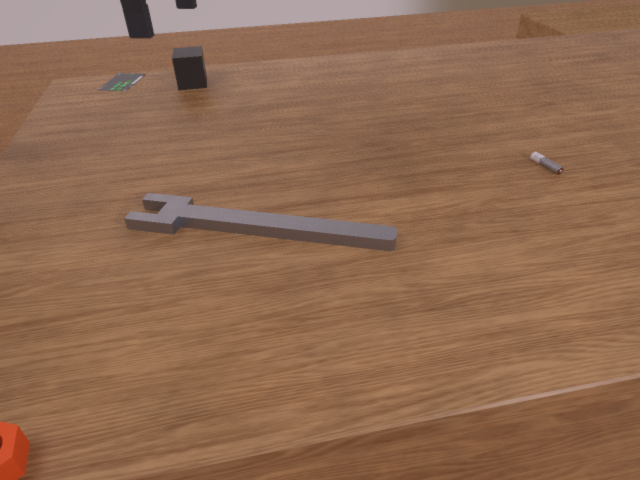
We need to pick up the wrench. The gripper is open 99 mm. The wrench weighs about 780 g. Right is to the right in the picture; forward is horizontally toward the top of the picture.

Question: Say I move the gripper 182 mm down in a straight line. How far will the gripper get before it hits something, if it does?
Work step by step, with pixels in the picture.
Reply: Path of the gripper's tip: [166, 21] to [200, 187]
Height above the table: 186 mm to 4 mm
After 173 mm, a finger hits the wrench at [175, 203].
Answer: About 173 mm
